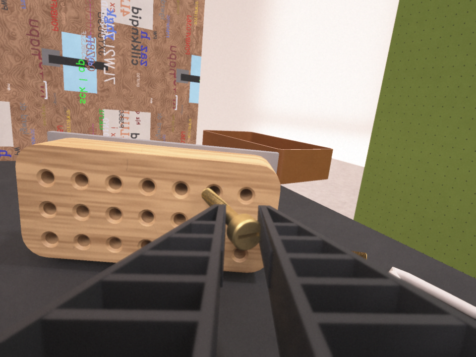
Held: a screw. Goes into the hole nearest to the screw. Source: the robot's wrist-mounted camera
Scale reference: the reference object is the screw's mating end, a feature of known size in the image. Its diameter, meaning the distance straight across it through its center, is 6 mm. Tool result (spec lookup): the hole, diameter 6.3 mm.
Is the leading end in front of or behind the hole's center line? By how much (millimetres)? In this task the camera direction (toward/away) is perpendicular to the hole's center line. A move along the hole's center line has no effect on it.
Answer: 0.9 mm in front

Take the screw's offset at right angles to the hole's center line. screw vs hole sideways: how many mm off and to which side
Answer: 2.8 mm, left

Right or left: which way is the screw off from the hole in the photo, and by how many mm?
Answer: Left, 2.8 mm

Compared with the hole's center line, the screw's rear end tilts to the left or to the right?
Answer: right

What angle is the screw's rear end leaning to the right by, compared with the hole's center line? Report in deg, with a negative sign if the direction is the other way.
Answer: 23

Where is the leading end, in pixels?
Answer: (207, 194)

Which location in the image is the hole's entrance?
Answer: (213, 192)

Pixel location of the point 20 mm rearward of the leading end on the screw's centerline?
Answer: (223, 210)

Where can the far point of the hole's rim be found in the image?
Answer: (212, 198)

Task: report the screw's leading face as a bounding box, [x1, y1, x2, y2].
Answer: [201, 188, 213, 200]

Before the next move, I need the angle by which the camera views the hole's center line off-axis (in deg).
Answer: 17

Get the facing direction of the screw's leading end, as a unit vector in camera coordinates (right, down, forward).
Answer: [-0.41, -0.28, 0.87]
